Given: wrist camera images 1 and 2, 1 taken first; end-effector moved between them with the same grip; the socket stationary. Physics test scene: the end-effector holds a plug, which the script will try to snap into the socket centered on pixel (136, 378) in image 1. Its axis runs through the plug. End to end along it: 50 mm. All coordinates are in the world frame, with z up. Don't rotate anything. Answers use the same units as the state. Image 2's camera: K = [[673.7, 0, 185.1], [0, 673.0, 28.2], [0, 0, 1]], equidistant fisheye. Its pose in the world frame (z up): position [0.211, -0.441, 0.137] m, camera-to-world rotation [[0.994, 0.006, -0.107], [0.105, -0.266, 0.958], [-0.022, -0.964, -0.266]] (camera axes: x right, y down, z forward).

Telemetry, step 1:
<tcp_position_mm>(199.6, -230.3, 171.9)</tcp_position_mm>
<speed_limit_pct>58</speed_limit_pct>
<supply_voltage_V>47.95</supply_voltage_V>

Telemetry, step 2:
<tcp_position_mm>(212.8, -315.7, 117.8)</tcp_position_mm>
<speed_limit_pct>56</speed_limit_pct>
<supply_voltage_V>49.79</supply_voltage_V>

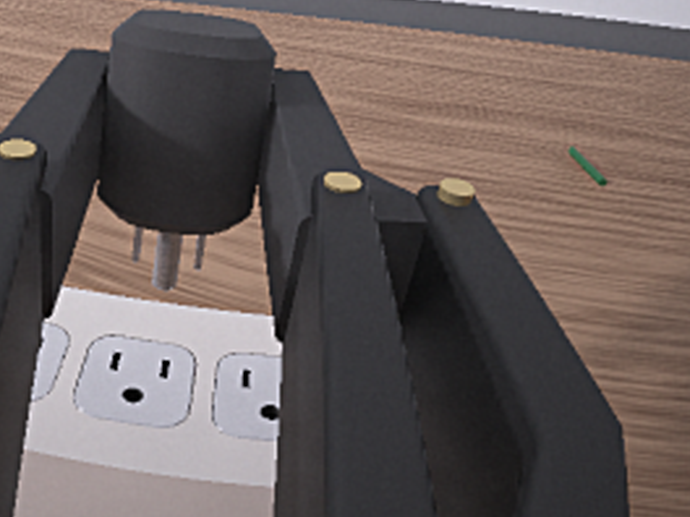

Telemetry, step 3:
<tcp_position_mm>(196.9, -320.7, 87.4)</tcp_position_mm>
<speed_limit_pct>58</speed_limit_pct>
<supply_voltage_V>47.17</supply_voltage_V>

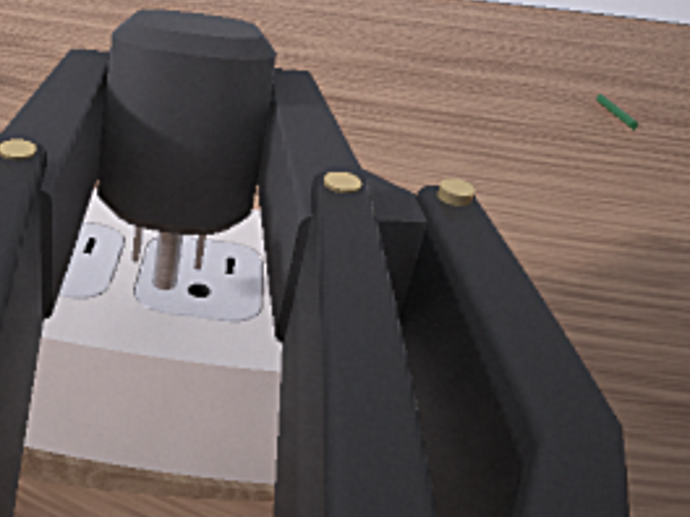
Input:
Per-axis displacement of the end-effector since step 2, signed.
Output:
(-15.9, -5.0, -30.4)
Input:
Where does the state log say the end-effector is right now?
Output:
(196.9, -320.7, 87.4)
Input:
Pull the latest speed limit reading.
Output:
58%
